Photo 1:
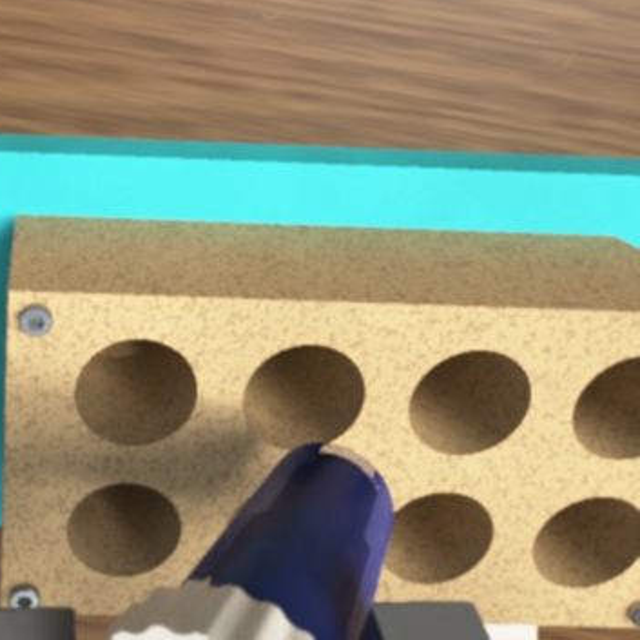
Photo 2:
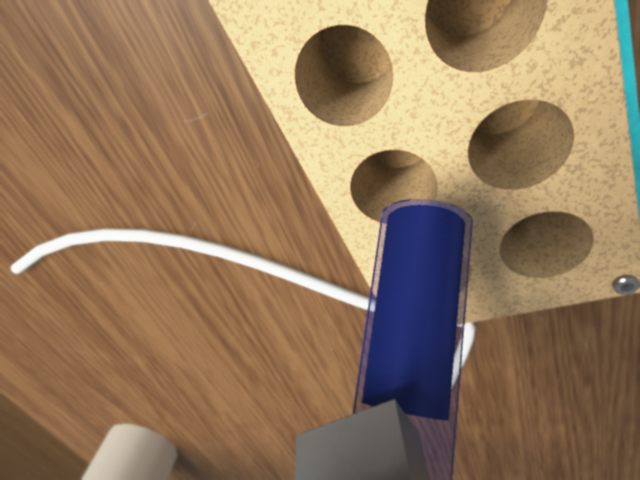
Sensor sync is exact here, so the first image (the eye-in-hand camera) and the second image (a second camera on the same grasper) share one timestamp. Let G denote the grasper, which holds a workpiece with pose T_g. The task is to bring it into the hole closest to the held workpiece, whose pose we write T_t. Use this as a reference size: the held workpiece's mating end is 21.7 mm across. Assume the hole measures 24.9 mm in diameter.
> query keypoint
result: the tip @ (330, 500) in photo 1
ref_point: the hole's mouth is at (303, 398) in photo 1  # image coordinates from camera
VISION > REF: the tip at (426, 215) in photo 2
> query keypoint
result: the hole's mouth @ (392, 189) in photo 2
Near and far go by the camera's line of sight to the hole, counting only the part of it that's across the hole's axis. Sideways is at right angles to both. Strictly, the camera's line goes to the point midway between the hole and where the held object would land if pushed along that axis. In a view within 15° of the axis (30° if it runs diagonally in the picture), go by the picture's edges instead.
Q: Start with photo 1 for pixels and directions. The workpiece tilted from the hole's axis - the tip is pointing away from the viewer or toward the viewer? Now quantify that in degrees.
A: away, 31.5°
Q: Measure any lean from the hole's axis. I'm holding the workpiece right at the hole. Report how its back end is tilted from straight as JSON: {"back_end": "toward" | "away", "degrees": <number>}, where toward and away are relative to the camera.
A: {"back_end": "toward", "degrees": 31.5}
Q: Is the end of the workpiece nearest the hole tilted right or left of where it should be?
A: right
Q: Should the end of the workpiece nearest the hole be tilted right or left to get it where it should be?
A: left
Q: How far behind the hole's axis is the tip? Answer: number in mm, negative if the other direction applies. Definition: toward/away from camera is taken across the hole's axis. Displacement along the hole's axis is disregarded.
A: +8
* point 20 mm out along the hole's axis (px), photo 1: (339, 461)
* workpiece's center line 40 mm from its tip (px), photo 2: (407, 385)
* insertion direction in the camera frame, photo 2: [0.18, -0.61, 0.77]
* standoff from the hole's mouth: 19 mm
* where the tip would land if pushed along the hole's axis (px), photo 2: (425, 177)
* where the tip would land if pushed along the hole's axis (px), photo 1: (298, 439)
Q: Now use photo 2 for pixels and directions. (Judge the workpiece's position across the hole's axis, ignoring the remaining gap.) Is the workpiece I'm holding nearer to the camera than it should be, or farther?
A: It's nearer than it should be.
